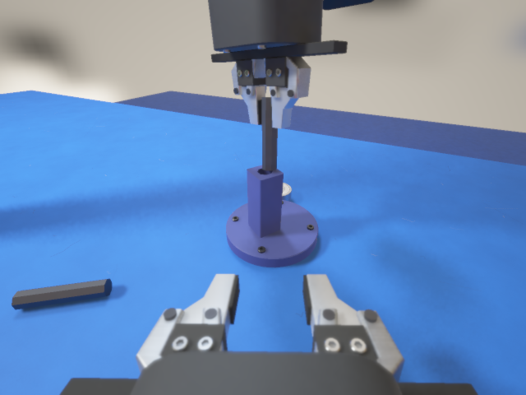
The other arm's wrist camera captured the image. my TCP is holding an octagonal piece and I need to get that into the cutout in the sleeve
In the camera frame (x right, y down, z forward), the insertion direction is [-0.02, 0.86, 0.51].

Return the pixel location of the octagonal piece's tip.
[269, 168]
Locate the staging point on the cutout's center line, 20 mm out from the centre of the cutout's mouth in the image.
[265, 148]
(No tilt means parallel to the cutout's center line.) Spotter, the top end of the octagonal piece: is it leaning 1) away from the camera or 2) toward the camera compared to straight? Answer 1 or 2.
1
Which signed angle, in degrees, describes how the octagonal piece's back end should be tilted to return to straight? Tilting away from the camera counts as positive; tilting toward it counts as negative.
-9.4°
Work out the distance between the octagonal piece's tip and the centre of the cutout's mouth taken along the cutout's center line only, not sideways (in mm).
1.4 mm
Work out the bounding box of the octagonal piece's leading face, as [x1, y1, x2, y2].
[262, 166, 276, 170]
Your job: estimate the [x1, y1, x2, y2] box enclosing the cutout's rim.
[257, 167, 272, 174]
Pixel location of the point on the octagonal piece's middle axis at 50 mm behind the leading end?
[270, 105]
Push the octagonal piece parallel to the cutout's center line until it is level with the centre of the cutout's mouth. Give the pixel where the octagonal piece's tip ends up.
[269, 170]
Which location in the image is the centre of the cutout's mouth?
[265, 171]
